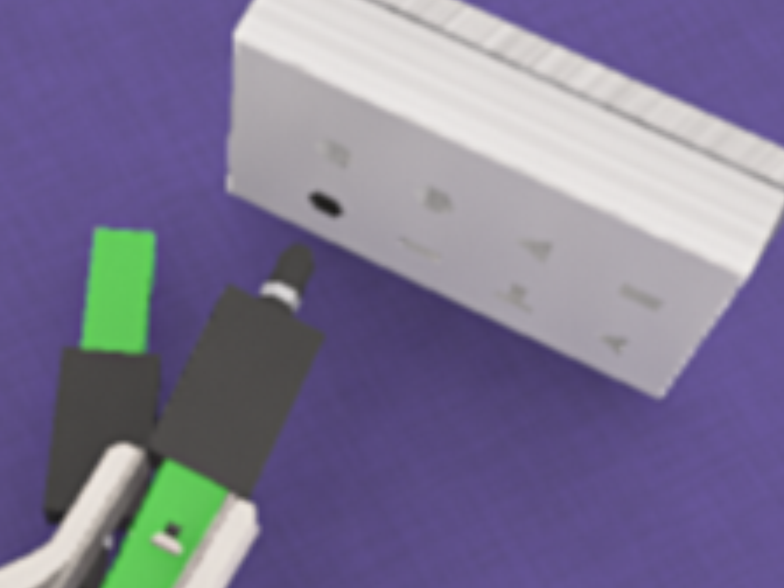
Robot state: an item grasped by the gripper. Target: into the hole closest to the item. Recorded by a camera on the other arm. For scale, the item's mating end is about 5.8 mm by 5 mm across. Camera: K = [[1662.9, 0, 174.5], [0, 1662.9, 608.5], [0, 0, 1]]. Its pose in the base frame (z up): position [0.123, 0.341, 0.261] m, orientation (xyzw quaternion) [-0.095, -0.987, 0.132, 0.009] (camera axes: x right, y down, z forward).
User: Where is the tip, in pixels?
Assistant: (303, 249)

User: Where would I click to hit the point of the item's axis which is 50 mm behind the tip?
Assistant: (165, 537)

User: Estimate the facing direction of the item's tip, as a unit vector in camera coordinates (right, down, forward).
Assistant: [0.41, -0.88, 0.23]

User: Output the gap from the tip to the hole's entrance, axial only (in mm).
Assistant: 6.9 mm

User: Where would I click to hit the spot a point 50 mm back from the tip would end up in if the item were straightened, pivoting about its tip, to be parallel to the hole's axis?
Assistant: (143, 527)

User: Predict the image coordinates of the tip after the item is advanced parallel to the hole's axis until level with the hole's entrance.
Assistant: (324, 213)

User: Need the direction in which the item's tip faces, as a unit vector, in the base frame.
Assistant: [-0.58, -0.82, 0.00]

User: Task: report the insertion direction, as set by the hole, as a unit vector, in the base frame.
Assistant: [-0.63, -0.77, 0.00]

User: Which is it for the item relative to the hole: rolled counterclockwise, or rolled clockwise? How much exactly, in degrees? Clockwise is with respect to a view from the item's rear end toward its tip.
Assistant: Hard to tell from this view: probably between 26° clockwise and 17° counterclockwise. A closer look or another angle would help.

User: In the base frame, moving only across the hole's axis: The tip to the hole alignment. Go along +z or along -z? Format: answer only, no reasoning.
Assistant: +z

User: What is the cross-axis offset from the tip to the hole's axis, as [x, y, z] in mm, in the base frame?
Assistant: [0.0, 0.0, 2.7]

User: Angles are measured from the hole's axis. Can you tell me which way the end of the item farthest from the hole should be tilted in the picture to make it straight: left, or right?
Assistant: Left

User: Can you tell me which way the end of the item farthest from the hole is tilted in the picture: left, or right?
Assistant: Right
